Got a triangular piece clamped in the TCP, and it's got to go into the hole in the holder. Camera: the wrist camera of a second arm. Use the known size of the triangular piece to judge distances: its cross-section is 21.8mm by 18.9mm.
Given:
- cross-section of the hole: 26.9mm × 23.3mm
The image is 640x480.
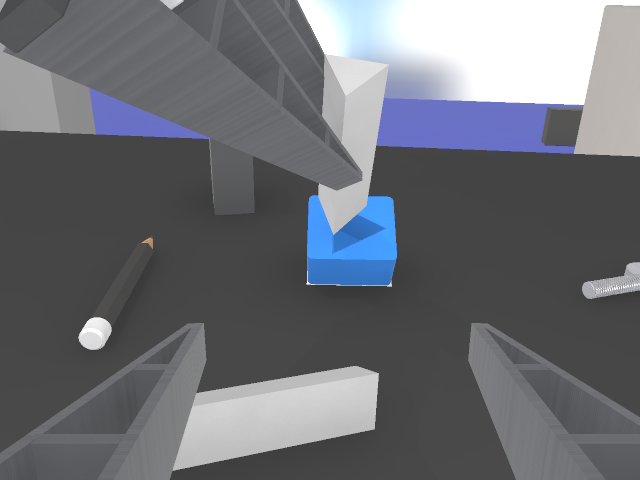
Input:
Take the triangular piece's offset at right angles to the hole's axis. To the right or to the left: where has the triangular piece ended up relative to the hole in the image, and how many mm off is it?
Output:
To the left, 5.9 mm
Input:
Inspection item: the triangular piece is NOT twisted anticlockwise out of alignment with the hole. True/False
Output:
False
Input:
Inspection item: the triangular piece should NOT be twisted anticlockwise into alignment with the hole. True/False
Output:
True
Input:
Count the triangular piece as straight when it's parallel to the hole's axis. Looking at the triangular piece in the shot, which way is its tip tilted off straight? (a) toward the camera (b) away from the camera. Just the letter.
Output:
a
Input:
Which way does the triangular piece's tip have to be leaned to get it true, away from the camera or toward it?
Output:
Away
